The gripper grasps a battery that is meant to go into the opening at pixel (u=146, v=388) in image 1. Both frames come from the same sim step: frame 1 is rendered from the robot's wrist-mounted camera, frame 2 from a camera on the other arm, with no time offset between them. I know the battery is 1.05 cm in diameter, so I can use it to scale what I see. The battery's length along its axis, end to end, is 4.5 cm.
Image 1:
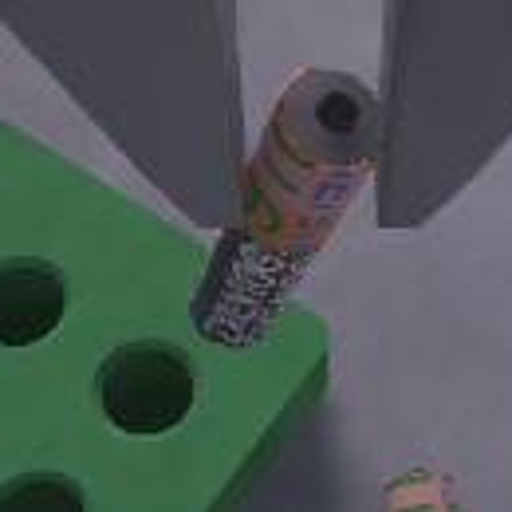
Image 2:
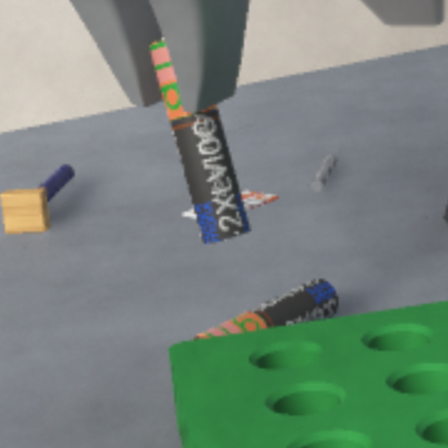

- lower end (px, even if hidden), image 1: (230, 310)
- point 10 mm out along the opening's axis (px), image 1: (136, 362)
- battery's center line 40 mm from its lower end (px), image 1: (322, 139)
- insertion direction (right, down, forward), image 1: [0.00, 0.42, 0.91]
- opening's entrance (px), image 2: (286, 355)
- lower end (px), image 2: (227, 237)
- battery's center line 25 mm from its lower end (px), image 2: (196, 124)
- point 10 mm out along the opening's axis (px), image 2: (281, 310)
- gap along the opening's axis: 24 mm
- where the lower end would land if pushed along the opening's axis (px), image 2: (238, 344)
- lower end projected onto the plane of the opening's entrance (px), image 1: (241, 381)

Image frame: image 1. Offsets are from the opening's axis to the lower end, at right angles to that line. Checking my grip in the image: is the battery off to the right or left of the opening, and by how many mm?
Right, 13 mm

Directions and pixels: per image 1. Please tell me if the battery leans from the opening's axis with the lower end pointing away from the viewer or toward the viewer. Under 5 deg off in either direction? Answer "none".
away

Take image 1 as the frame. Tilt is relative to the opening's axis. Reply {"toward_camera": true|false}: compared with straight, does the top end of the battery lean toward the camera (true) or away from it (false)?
{"toward_camera": true}
